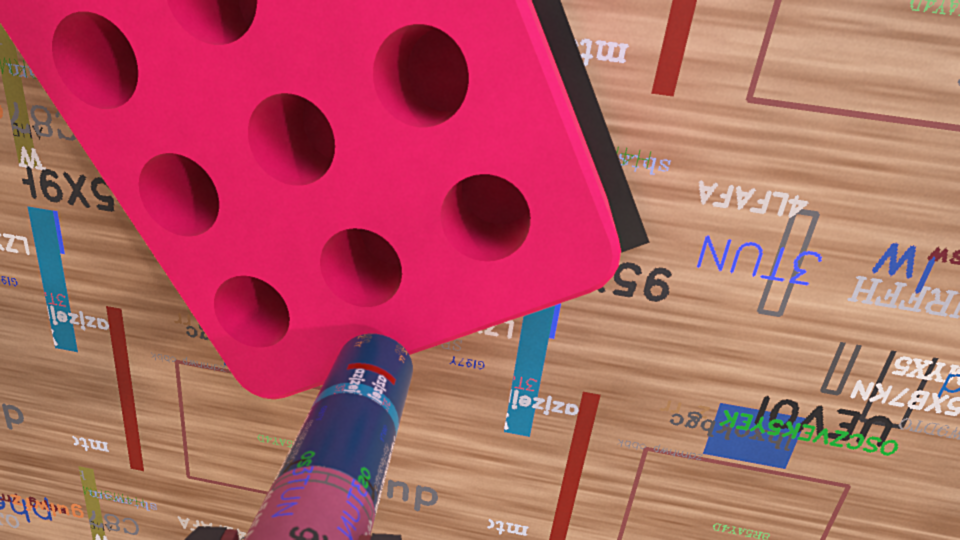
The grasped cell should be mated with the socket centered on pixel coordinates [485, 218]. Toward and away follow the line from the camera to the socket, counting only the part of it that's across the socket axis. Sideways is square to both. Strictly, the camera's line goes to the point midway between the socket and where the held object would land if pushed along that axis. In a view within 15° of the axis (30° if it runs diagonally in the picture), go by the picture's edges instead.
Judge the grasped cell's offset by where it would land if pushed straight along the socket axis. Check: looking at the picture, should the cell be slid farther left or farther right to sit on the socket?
Farther right
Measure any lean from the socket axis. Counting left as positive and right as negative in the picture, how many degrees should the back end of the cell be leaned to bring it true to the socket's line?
5°
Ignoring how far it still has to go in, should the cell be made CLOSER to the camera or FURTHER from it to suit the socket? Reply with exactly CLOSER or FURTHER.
CLOSER
